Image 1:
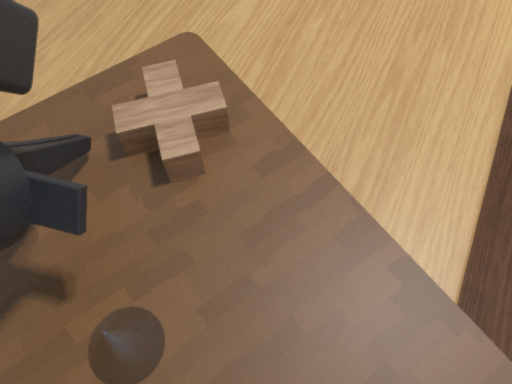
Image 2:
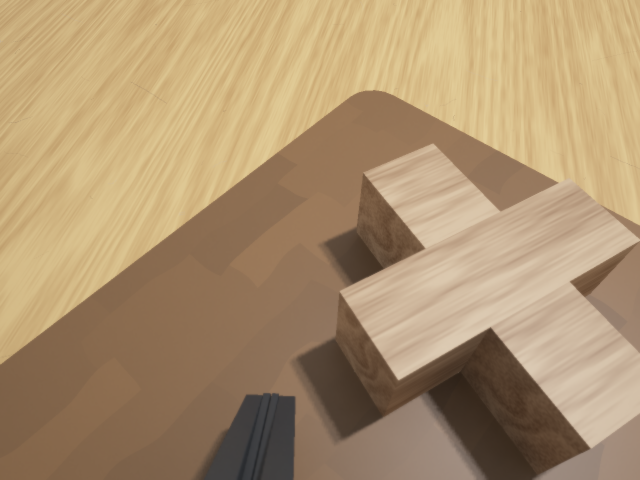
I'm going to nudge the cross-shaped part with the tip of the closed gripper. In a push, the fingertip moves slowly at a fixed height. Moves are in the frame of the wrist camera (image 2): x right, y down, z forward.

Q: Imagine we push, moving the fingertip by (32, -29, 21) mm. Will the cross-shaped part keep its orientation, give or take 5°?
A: No.

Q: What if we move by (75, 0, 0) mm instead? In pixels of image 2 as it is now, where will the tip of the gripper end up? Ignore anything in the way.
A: (604, 410)
